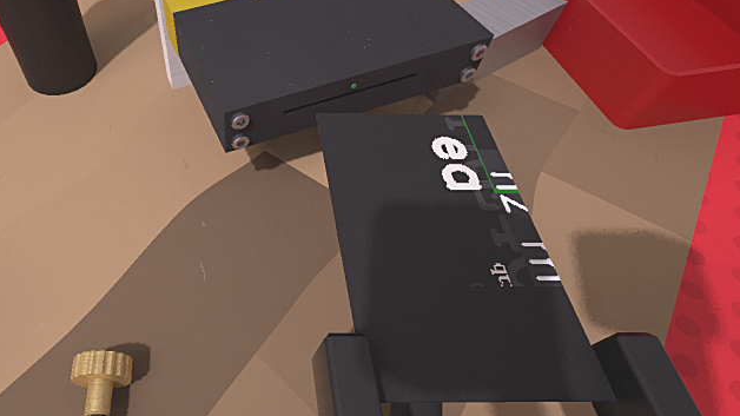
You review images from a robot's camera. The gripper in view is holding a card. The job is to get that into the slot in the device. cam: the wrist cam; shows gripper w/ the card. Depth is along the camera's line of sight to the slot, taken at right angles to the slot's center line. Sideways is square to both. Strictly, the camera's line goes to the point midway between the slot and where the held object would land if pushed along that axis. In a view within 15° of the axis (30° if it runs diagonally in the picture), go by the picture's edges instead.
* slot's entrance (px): (351,93)
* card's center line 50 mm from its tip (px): (444,252)
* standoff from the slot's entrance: 24.5 mm
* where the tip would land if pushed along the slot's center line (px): (360,68)
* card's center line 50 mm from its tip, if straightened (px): (504,241)
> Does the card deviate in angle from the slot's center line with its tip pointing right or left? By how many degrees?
right, 15.2°
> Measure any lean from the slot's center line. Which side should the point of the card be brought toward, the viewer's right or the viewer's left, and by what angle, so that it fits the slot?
The viewer's left, 15.2°
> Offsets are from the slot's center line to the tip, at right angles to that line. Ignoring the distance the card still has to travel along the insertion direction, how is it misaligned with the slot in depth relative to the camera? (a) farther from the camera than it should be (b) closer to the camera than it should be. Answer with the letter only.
b
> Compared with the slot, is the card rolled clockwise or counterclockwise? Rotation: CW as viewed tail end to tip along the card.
clockwise
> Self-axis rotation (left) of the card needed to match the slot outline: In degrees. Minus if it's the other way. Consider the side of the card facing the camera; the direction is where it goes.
3.9
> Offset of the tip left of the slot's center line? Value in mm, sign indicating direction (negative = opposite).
-7.9
